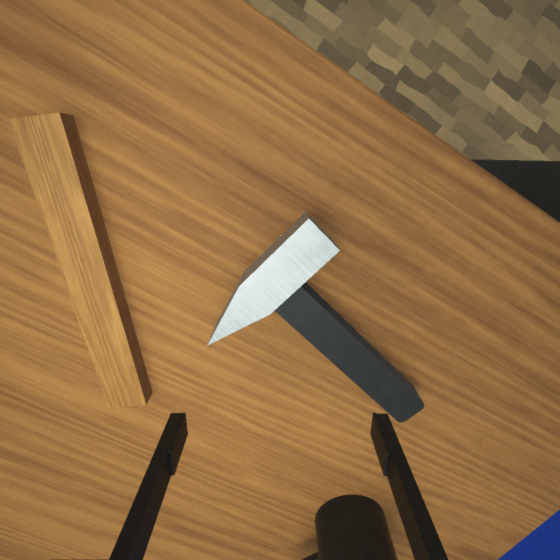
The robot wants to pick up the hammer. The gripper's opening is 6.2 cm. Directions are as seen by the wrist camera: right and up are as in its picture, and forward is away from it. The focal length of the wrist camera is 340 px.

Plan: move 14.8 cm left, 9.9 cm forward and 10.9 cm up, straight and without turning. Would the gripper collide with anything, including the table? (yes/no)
no
